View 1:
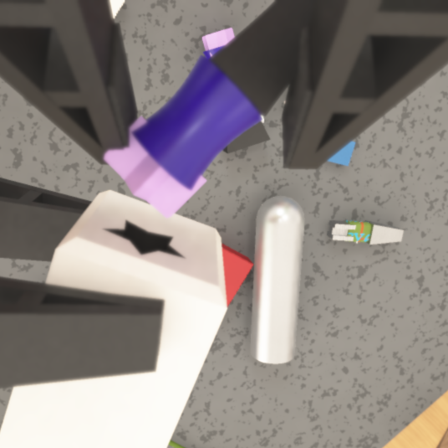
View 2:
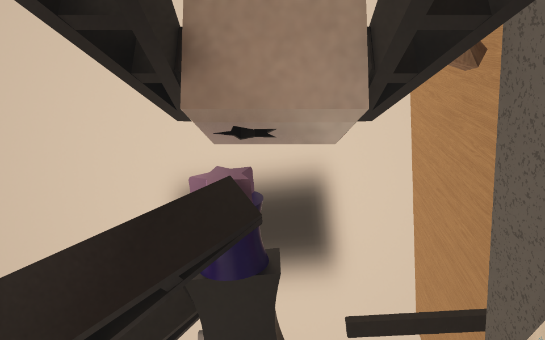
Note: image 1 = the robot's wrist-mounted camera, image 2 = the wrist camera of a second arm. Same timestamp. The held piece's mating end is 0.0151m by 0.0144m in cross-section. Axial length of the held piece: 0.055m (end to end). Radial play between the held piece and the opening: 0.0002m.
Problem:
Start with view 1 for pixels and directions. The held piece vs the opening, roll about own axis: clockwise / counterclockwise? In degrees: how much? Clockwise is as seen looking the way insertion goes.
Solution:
0.0 degrees
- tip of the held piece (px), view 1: (136, 186)
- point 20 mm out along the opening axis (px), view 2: (247, 216)

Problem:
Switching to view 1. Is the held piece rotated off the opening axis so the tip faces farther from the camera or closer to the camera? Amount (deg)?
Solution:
closer, 4.2 degrees

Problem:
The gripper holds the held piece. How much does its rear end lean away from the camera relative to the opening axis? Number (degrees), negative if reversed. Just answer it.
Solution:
4.2
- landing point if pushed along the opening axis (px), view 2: (223, 129)
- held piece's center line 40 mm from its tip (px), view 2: (240, 319)
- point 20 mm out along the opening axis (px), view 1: (182, 139)

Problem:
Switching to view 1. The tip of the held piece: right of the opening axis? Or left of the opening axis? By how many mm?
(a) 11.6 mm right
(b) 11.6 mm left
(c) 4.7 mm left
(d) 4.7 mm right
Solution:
c

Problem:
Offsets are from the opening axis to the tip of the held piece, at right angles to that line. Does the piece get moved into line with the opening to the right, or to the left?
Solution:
right

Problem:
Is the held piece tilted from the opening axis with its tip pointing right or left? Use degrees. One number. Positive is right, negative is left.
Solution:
-24.0

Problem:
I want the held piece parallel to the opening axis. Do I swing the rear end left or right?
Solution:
left
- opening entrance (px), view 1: (146, 239)
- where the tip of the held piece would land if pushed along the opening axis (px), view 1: (118, 240)
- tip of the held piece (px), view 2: (222, 174)
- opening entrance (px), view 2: (248, 133)

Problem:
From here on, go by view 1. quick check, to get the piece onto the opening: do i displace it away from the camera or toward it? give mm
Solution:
away from the camera, 5.2 mm

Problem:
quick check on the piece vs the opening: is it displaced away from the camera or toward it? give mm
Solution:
toward the camera, 5.2 mm
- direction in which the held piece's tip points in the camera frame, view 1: [-0.71, 0.69, 0.16]
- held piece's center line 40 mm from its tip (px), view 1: (305, 10)

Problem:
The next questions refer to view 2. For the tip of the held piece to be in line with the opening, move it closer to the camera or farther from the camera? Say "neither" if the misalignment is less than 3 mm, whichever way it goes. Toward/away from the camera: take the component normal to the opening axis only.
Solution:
farther

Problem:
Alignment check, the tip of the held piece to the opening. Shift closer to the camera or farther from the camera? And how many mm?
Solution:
farther, 4.1 mm
